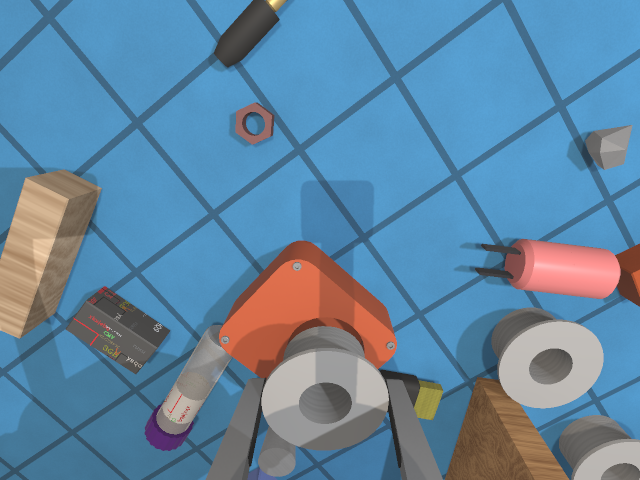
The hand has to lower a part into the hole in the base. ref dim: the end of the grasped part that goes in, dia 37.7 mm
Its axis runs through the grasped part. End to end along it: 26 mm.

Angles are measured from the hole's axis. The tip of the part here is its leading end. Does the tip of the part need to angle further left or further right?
Further right
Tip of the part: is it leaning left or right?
Left.
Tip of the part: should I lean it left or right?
Right.
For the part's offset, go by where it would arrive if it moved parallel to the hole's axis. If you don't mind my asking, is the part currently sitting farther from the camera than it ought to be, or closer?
closer
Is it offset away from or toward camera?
Toward
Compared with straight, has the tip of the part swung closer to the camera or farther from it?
closer
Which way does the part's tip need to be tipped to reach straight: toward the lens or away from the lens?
Away from the lens, by 3°.
